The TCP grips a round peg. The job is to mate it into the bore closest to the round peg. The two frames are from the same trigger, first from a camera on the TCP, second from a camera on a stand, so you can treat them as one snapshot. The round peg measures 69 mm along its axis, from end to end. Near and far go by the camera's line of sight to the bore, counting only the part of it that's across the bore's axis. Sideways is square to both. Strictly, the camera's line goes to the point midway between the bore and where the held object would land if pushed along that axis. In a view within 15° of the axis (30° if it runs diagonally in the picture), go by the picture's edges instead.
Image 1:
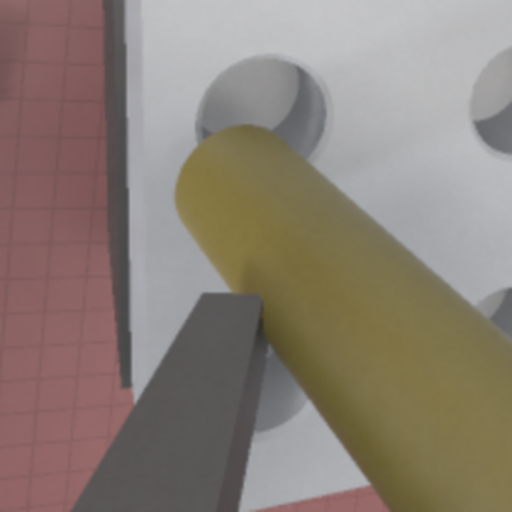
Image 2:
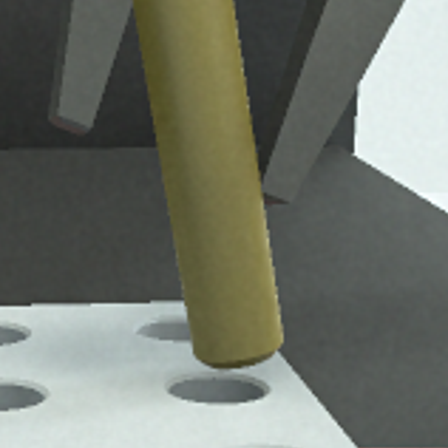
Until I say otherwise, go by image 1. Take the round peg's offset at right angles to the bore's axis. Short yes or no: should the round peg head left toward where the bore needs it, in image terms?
No
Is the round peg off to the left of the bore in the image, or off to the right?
It's off to the left.
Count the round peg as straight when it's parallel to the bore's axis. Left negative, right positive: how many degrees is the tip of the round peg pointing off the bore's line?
-9°
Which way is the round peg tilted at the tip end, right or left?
Left
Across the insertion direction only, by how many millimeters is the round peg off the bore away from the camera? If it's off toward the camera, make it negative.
+3 mm
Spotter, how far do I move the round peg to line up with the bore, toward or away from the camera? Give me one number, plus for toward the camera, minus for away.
+3 mm
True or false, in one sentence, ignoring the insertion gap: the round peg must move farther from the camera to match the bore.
False, it must not move farther from the camera.
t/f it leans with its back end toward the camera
false
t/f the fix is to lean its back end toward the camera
true
